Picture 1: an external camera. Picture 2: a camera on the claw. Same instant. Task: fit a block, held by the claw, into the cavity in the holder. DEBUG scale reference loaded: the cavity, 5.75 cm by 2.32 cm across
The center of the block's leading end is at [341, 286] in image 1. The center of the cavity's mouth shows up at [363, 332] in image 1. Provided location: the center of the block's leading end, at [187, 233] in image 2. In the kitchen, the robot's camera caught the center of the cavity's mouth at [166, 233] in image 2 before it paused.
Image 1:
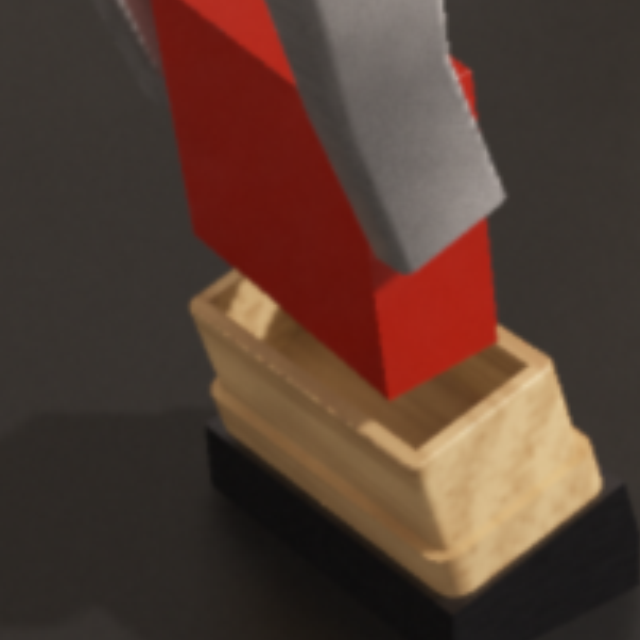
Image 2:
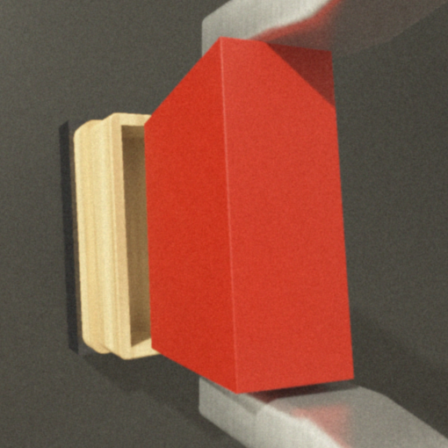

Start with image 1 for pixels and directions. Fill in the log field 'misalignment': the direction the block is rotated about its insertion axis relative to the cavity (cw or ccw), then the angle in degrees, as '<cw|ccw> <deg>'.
cw 2
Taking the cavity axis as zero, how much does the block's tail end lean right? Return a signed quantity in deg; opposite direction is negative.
9
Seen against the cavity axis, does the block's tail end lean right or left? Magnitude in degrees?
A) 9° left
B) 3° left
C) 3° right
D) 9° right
D
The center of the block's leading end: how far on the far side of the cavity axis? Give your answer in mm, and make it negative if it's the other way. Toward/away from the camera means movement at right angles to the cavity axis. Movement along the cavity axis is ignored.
0
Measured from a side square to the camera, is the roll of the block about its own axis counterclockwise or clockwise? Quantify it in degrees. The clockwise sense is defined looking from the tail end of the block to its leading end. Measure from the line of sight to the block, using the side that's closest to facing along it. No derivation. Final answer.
29° counterclockwise
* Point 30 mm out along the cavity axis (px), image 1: [312, 188]
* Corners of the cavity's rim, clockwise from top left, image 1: [207, 301], [315, 223], [530, 365], [416, 451]
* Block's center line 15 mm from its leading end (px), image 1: [330, 210]
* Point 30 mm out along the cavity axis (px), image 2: [224, 232]
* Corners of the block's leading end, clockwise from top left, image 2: [143, 123], [220, 128], [230, 341], [151, 348]
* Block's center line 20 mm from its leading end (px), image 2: [217, 226]
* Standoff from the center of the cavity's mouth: 10 mm
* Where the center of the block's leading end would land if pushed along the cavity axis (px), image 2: [169, 233]
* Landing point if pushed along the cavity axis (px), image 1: [359, 335]
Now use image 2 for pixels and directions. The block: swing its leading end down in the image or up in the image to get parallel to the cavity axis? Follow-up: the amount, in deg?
4° up
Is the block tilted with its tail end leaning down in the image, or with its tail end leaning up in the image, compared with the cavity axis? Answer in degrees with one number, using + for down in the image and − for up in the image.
-4
